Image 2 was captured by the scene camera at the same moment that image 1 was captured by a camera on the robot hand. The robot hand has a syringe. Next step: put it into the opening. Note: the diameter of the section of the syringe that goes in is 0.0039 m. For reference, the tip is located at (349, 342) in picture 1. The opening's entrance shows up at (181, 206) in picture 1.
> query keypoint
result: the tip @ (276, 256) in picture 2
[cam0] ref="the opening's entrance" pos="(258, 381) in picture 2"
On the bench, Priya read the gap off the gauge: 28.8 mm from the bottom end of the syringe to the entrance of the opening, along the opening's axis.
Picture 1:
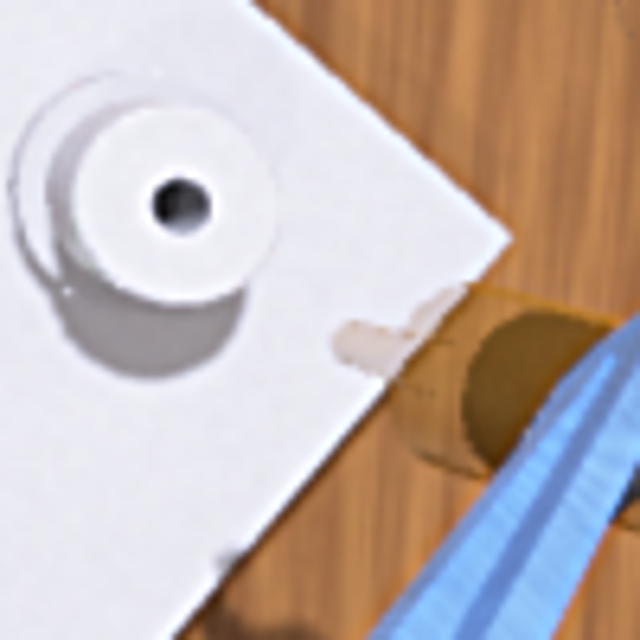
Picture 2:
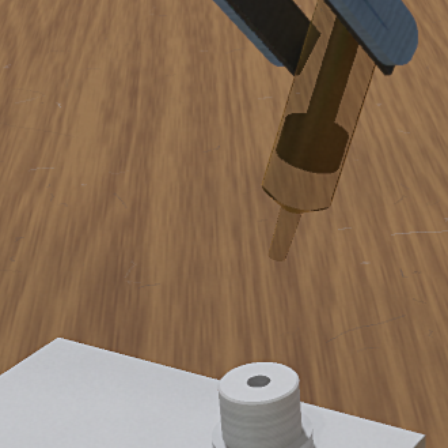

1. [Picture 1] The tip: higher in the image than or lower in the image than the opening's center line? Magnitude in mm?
Lower, 7.3 mm

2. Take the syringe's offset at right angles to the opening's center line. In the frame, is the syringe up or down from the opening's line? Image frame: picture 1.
It's down from the line in the frame.

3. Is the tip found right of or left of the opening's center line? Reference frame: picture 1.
Right

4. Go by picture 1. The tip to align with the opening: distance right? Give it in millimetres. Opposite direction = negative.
-3.7

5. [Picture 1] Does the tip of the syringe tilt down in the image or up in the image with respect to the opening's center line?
Up

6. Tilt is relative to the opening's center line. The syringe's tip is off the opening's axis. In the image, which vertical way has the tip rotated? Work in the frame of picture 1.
Up

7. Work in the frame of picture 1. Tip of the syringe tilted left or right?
Left

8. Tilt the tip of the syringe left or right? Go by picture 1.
Right
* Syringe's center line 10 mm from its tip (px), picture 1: (439, 369)
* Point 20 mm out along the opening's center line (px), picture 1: (250, 228)
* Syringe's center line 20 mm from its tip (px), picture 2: (307, 157)
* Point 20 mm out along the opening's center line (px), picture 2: (251, 286)
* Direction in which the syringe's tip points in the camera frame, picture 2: [-0.32, 0.89, 0.32]
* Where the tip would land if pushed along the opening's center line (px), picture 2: (286, 397)
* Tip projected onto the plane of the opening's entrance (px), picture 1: (240, 297)
